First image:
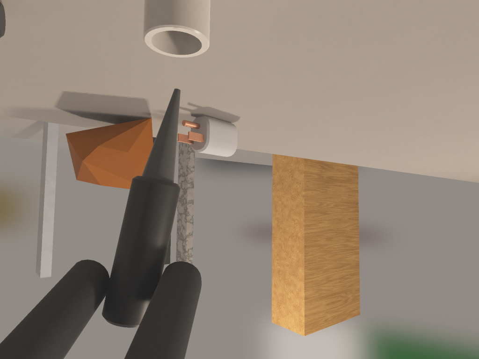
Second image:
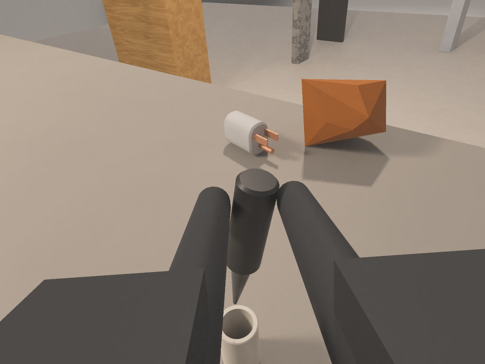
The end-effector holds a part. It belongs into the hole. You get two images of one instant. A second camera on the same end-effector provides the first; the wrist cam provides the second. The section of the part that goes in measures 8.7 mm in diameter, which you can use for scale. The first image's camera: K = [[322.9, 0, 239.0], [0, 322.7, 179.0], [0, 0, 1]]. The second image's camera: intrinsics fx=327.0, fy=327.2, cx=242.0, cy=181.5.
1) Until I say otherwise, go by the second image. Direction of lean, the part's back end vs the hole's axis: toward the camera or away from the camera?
toward
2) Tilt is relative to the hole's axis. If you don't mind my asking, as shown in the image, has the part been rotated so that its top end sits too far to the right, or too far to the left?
Its top end sits 10.2° too far to the right.
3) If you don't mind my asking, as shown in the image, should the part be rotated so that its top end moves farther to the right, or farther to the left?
Its top end should move 10.2° farther to the left.
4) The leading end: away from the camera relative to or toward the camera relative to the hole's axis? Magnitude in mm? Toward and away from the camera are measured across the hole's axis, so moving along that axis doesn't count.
away, 1.9 mm
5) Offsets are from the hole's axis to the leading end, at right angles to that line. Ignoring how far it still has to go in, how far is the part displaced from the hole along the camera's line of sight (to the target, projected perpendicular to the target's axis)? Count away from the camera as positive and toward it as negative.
+1.9 mm
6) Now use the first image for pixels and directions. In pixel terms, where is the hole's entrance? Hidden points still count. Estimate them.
(176, 43)
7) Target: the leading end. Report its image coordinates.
(177, 89)
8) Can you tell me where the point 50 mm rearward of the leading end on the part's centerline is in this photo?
(137, 270)
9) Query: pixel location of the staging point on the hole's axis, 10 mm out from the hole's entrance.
(175, 79)
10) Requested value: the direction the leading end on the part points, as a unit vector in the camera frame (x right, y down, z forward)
[0.19, -0.98, 0.09]
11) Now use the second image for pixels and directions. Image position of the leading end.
(234, 302)
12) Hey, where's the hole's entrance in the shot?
(237, 323)
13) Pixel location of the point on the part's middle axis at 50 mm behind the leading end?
(252, 211)
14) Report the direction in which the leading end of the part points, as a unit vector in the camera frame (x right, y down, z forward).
[-0.12, 0.79, 0.60]
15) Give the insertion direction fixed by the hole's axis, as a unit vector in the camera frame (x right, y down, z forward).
[0.06, 0.80, 0.59]
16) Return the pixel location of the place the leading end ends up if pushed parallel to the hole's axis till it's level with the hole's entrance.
(237, 319)
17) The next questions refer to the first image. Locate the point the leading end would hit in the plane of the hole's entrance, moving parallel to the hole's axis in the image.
(178, 47)
